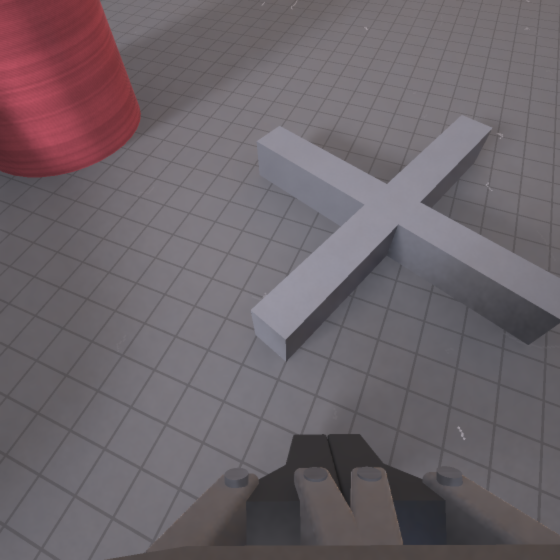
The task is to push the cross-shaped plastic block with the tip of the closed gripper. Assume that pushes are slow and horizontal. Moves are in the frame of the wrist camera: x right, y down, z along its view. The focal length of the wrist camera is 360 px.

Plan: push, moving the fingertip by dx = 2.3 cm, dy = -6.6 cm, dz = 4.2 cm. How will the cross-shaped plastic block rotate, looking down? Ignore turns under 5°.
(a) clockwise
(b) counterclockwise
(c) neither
a

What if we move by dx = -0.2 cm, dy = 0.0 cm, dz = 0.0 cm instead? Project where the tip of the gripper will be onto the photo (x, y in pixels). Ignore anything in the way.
[318, 464]
